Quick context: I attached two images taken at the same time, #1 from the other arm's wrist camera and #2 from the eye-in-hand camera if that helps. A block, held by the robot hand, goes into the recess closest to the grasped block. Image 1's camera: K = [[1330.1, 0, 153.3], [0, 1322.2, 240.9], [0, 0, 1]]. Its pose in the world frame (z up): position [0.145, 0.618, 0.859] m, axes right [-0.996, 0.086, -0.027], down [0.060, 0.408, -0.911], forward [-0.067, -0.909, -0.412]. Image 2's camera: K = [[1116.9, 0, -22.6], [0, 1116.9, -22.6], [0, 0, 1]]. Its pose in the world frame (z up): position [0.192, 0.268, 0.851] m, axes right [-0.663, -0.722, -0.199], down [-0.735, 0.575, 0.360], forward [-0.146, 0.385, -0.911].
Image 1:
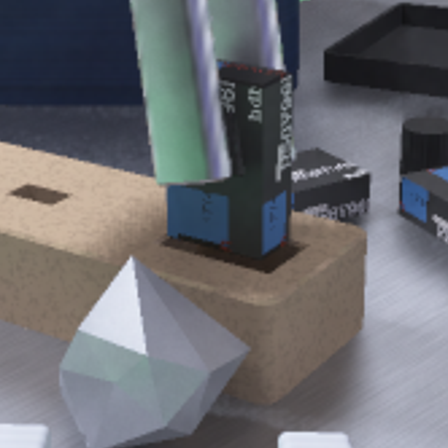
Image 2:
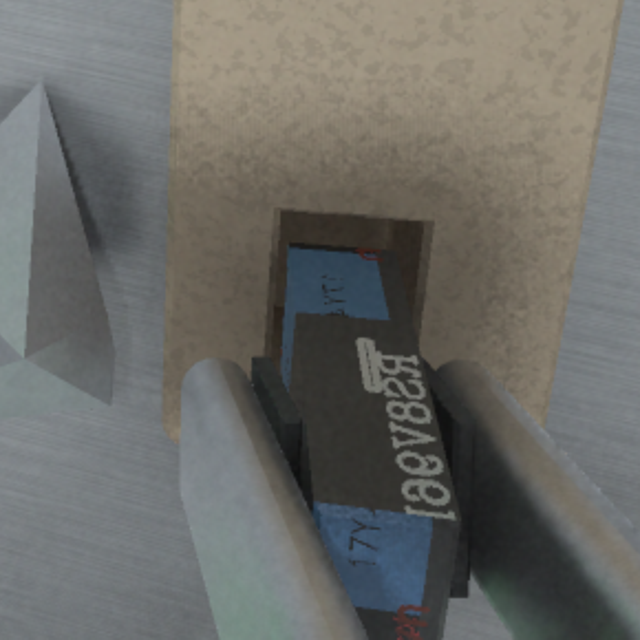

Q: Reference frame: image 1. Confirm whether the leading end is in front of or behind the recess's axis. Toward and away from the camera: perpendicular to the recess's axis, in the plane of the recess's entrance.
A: In front
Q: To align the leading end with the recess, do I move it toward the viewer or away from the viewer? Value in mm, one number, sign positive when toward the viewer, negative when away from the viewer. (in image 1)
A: -1
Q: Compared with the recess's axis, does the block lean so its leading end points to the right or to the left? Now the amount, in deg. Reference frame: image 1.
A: 0°
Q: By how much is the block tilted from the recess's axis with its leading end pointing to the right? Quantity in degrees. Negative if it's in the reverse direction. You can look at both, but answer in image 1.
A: 0
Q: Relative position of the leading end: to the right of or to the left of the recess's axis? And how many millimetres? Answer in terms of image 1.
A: 0 mm
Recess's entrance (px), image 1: (230, 243)
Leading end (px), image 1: (228, 240)
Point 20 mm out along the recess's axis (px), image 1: (230, 169)
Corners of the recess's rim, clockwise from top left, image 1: (156, 242), (196, 218), (305, 245), (267, 271)
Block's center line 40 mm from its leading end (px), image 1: (227, 87)
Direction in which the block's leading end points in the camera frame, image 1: [0.03, 0.91, 0.41]
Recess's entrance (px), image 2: (342, 322)
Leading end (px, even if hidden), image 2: (332, 330)
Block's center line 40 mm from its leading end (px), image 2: (368, 585)
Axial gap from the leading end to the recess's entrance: 1 mm
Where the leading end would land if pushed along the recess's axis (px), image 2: (331, 323)
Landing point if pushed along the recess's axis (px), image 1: (228, 245)
